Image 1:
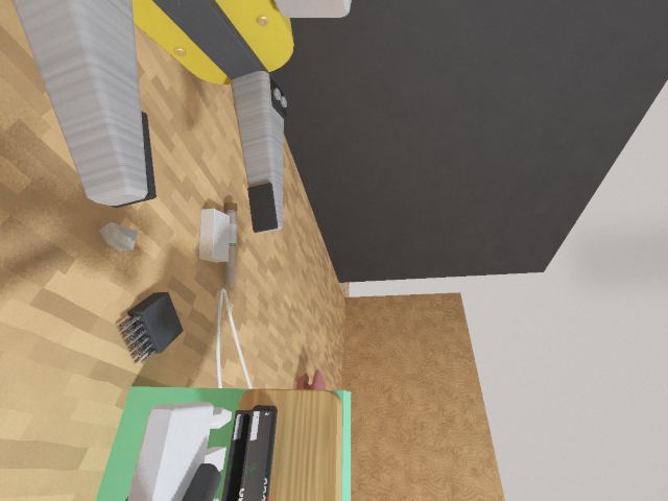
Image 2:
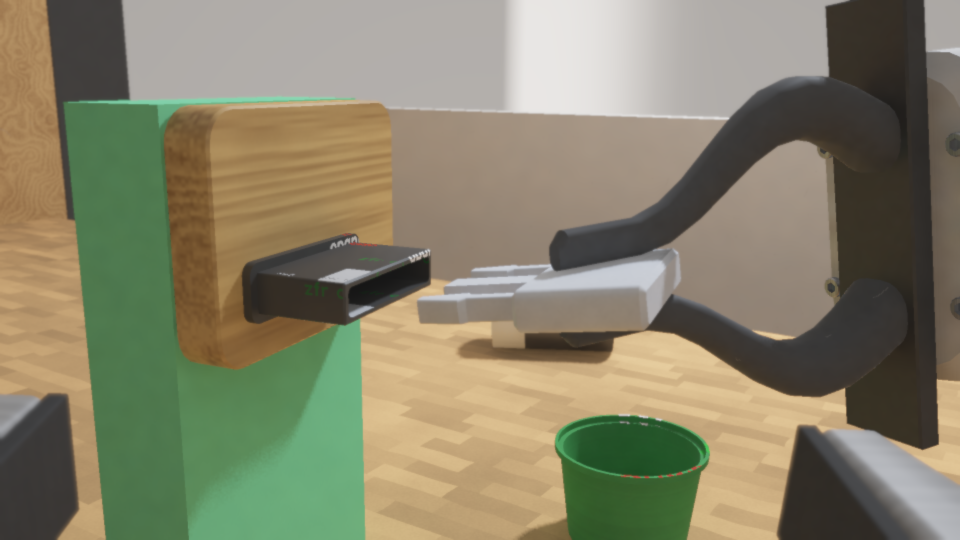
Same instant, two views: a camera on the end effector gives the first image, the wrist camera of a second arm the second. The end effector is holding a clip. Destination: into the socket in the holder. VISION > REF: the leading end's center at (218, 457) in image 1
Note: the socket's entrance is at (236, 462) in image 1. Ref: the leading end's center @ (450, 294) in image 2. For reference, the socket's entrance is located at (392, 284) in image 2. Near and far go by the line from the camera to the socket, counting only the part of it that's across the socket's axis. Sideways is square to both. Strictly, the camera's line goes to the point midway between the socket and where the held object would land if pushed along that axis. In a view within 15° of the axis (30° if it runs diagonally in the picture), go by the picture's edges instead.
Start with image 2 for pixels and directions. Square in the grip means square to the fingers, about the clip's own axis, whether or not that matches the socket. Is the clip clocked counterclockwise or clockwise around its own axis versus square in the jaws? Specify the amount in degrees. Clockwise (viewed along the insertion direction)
0.0°
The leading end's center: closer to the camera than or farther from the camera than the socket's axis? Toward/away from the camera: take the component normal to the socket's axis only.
Closer
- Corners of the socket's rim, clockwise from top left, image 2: (347, 288), (429, 255), (429, 281), (348, 318)
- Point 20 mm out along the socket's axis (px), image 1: (208, 472)
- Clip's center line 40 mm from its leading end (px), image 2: (650, 285)
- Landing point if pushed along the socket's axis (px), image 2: (383, 286)
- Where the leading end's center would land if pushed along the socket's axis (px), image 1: (239, 451)
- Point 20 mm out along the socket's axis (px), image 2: (479, 294)
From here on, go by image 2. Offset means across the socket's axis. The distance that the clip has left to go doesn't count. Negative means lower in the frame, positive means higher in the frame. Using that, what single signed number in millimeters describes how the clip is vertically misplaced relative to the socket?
-0.6 mm
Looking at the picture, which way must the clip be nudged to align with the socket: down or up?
Up
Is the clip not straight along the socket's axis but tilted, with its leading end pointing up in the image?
No
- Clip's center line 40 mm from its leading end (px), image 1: (149, 490)
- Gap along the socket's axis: 15.1 mm
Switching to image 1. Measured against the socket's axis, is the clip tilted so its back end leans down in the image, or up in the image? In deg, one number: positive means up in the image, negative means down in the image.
-4.2
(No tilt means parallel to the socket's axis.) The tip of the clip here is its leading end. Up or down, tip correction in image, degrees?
Down 4.2°
